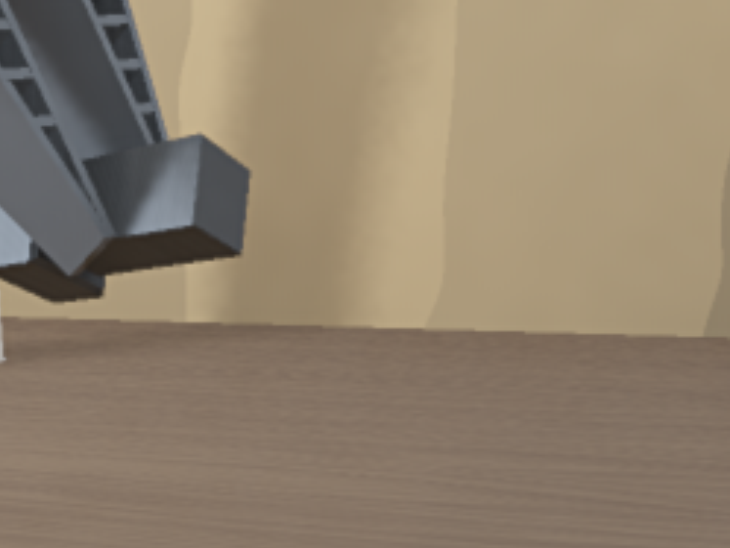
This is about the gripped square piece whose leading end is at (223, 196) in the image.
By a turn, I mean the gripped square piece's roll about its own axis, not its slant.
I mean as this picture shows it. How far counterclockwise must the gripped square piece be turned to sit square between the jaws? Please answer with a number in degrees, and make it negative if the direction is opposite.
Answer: 28

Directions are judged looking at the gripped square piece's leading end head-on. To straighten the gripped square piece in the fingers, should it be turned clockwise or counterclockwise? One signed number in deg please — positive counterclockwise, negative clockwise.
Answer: 28

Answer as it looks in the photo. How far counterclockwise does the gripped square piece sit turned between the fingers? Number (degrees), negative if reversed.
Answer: -28

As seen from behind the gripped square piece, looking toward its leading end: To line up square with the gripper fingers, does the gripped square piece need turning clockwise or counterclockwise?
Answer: Clockwise
